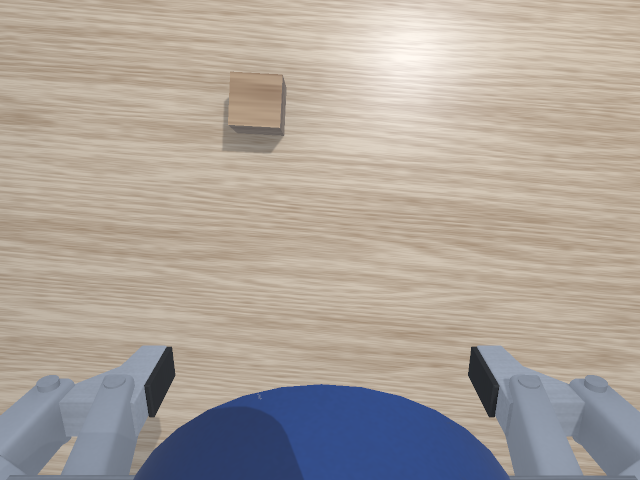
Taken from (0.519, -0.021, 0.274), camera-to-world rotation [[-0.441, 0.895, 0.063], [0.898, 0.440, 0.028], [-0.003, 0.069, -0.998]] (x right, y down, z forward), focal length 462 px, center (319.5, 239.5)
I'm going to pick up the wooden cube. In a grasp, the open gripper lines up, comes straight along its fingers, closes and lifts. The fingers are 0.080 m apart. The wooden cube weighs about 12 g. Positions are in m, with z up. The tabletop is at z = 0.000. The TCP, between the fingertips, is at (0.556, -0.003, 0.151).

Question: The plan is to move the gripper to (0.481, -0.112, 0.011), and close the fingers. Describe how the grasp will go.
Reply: A finger hits the wooden cube on the way in.

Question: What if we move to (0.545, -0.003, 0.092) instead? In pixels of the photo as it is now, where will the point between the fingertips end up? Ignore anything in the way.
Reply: (331, 285)

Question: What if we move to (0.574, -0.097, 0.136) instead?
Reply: (13, 259)

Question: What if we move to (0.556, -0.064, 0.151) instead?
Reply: (114, 260)

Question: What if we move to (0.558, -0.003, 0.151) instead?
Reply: (318, 367)

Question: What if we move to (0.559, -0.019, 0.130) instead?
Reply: (269, 323)

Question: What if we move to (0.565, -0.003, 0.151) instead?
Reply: (306, 390)

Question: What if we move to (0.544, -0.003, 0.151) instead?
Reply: (341, 320)
